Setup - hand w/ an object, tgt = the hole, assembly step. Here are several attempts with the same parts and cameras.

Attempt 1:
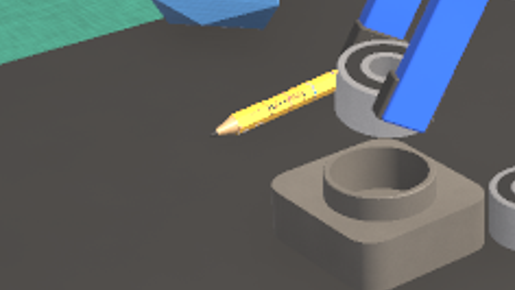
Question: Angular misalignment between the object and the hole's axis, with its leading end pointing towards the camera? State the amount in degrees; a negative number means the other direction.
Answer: -8
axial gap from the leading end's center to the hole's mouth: 24.4 mm

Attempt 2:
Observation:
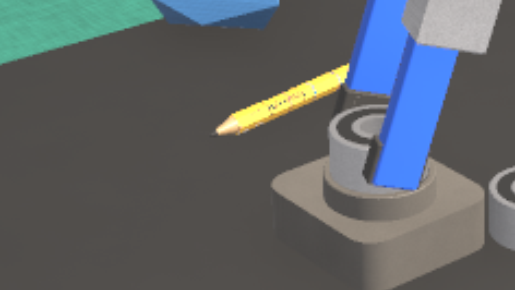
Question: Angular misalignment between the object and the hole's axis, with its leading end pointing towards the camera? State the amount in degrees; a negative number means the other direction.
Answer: 0
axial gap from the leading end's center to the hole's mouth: 0.2 mm

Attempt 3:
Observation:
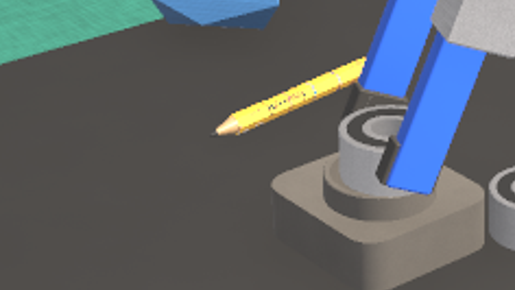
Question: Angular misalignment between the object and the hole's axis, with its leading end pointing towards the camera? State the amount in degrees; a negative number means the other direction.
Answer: 0
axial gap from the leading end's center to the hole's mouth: 6.9 mm

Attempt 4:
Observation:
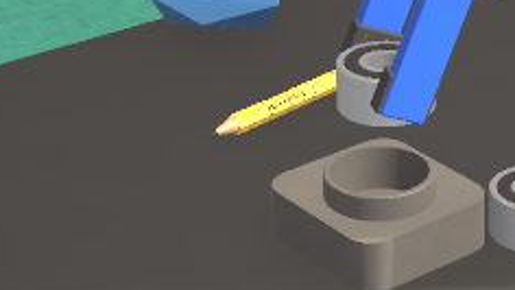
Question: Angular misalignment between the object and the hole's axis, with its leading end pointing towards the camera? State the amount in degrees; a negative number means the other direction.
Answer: 0
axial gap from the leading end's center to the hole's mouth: 18.4 mm

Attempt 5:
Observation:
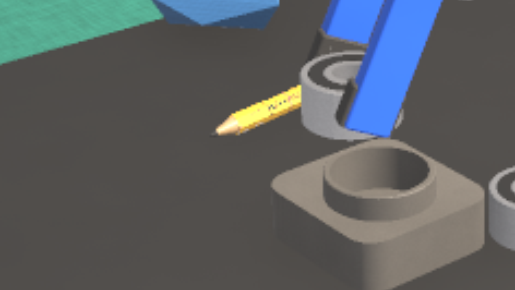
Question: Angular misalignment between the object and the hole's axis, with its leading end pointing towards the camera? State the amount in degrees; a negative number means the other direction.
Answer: 0
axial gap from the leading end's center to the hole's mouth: 22.3 mm

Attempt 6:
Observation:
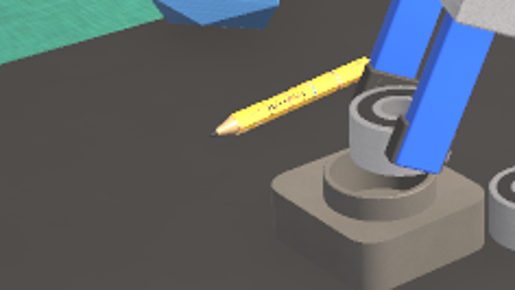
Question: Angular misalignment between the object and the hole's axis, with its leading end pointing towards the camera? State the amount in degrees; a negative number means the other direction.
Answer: -1
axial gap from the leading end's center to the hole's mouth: 10.2 mm

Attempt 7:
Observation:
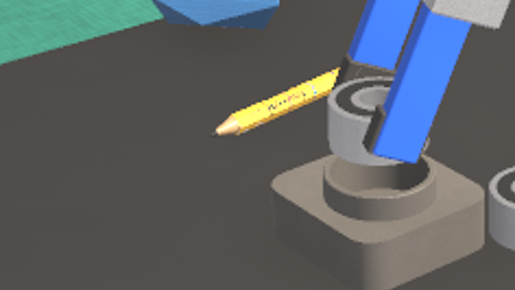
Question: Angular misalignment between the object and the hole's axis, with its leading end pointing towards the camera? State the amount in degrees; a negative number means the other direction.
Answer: 0
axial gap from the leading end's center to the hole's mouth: 10.9 mm

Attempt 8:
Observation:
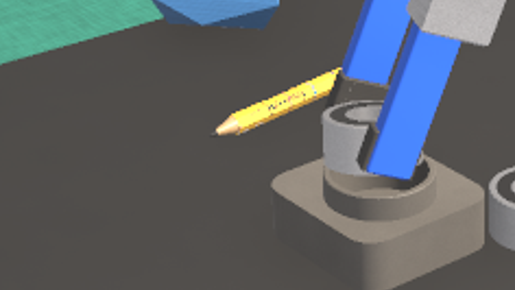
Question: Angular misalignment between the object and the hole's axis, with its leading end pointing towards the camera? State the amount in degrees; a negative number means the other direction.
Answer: 10
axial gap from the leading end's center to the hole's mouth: 3.6 mm
